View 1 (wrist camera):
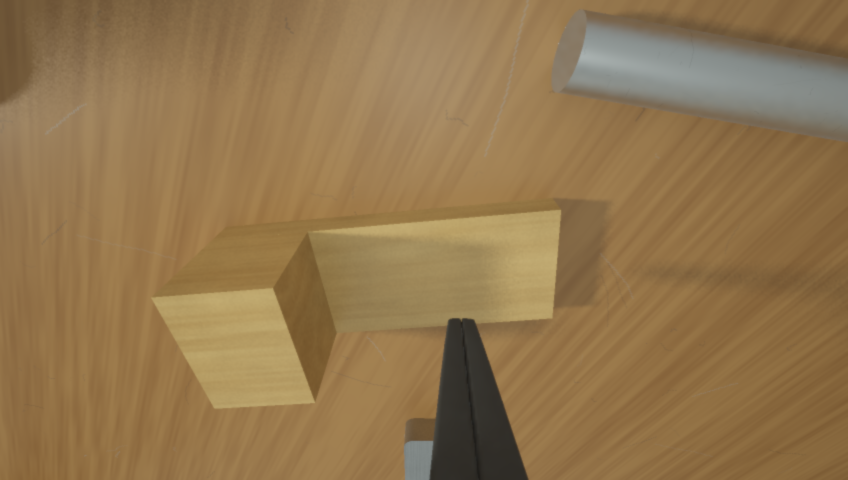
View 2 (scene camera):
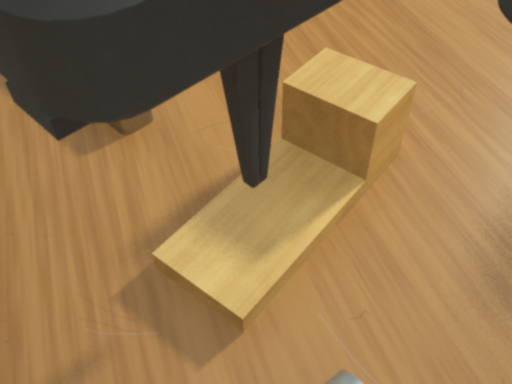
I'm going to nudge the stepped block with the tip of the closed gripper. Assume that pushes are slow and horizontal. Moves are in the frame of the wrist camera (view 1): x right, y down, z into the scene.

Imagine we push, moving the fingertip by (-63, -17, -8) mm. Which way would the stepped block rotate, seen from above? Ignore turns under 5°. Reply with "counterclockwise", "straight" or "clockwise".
counterclockwise

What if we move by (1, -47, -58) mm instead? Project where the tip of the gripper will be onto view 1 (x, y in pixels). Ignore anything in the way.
(510, 83)

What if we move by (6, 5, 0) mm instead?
(481, 341)

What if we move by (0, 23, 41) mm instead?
(450, 357)

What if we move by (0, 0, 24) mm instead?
(454, 308)

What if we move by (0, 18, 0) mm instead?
(460, 384)
